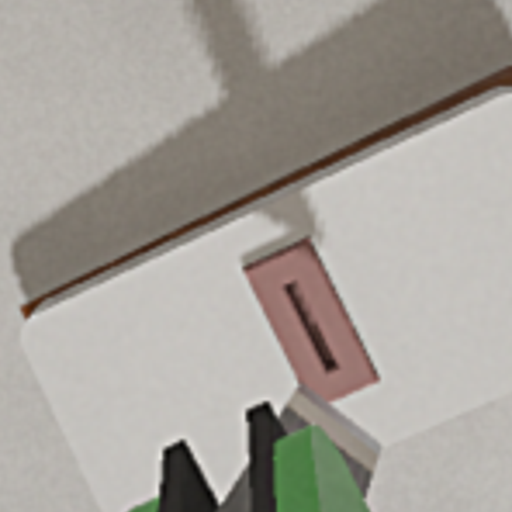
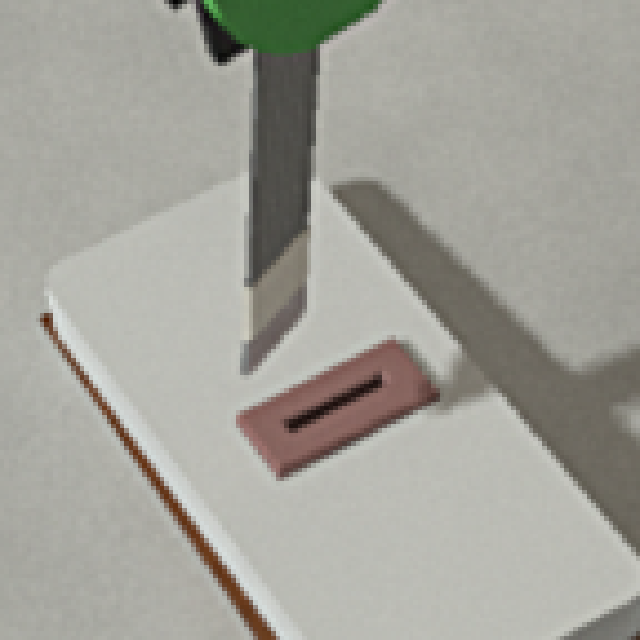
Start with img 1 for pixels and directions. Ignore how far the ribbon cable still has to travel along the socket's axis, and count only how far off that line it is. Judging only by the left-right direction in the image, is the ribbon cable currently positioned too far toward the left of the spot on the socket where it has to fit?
No

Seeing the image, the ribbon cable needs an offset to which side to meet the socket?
The left

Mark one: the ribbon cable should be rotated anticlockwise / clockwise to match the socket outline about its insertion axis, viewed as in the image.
clockwise

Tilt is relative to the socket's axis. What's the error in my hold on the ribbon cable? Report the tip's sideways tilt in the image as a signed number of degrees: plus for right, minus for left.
7°

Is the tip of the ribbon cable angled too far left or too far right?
Too far right

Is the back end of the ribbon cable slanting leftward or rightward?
It slants leftward.

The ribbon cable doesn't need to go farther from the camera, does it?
No, it doesn't.

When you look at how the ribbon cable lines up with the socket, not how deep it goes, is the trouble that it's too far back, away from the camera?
Yes

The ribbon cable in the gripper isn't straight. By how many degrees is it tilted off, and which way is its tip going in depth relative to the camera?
7°, tip away from the camera

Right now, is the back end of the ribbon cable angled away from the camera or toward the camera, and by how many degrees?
Toward the camera, 7 degrees
